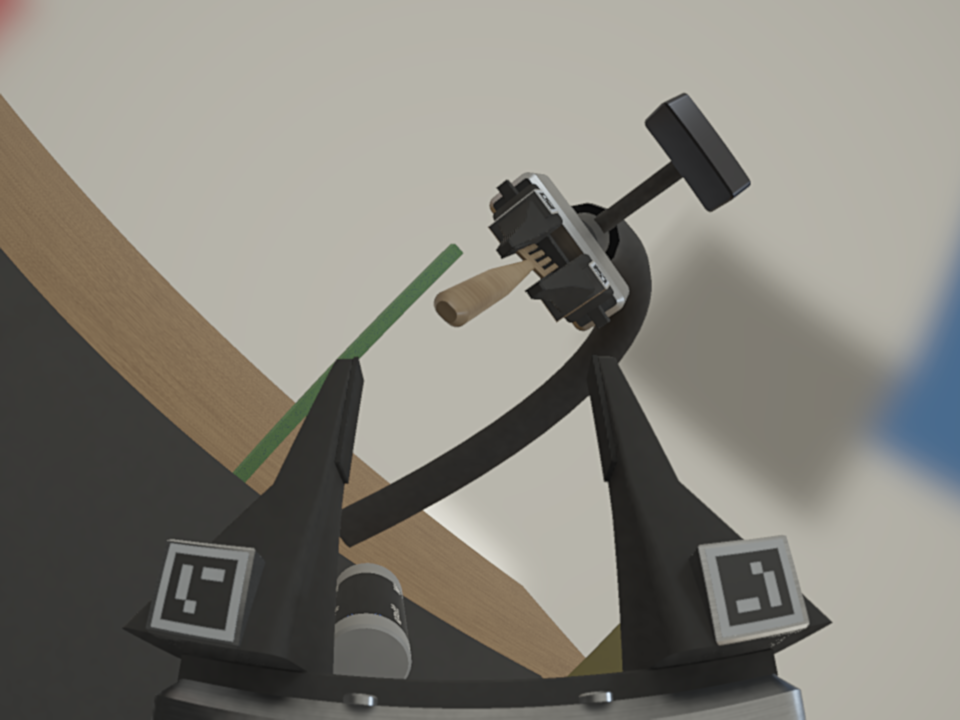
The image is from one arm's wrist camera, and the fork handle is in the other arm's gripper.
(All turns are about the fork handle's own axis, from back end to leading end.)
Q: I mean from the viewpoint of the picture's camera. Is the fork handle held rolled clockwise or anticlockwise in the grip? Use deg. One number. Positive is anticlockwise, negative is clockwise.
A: 10
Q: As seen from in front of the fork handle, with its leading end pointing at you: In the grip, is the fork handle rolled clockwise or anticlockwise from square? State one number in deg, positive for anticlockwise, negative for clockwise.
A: 10
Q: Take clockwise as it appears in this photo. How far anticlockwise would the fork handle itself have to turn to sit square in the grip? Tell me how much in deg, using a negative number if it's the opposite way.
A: -10
